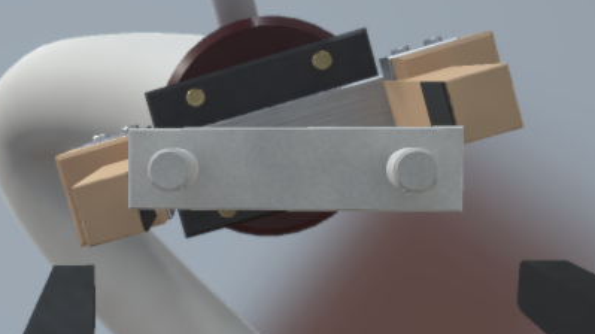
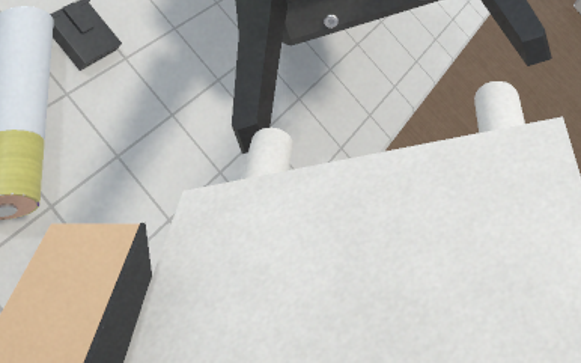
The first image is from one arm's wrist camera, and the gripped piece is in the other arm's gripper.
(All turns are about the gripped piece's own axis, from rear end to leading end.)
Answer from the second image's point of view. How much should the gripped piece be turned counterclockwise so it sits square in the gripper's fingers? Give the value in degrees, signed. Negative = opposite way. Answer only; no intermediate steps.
-15.9

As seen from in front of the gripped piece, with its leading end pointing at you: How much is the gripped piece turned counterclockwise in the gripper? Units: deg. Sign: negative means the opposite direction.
-15.9

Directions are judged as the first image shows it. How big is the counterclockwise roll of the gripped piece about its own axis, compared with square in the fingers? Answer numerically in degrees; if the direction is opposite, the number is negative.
-15.9
